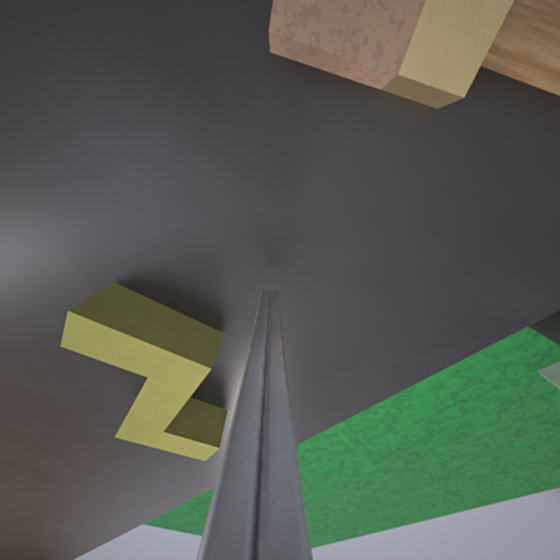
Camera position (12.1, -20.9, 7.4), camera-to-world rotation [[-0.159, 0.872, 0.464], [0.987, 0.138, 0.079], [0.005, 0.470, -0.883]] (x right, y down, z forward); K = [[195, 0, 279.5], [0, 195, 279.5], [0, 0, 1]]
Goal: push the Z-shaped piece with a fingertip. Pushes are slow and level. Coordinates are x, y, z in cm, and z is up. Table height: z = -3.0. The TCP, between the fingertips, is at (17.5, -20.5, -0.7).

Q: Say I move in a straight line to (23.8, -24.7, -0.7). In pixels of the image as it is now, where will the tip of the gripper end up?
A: (190, 373)

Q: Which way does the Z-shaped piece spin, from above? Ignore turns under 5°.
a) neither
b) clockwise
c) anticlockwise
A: a

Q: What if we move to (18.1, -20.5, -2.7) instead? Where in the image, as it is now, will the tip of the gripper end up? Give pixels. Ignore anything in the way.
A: (270, 288)

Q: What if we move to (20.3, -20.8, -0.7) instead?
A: (258, 339)
